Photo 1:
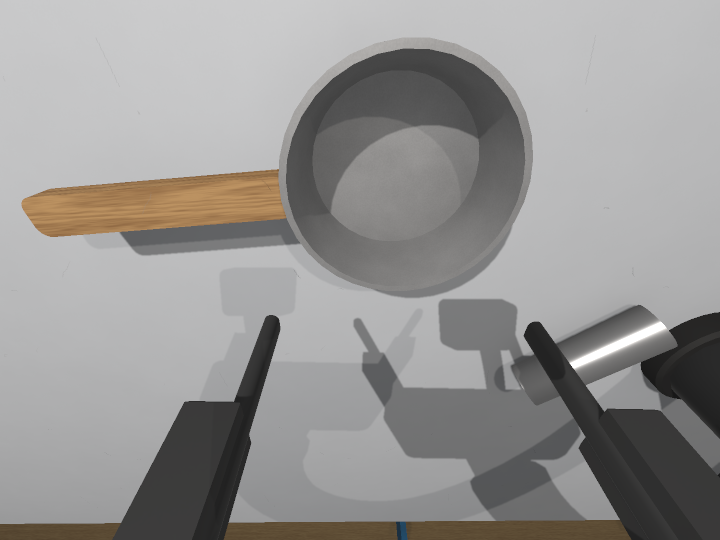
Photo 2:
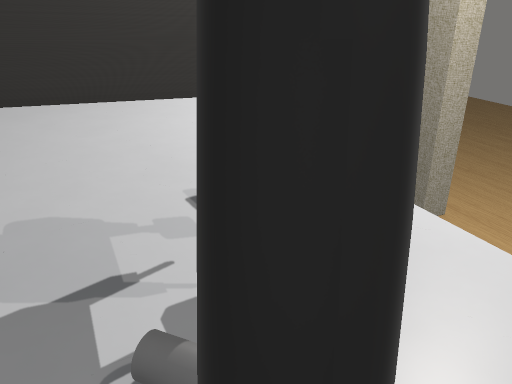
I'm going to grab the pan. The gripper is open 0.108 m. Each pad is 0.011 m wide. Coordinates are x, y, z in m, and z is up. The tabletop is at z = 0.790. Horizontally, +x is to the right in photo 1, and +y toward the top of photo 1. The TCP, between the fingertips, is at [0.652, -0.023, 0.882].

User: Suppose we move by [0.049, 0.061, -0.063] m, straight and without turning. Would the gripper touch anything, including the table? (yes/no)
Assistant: no

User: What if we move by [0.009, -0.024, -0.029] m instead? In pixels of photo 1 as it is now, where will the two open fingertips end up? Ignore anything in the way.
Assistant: [313, 320] and [505, 325]

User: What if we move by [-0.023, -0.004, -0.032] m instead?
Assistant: [250, 288] and [453, 293]

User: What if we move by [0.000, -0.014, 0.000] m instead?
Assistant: [284, 347] and [516, 352]

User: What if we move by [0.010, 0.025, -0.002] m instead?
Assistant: [297, 273] and [564, 280]
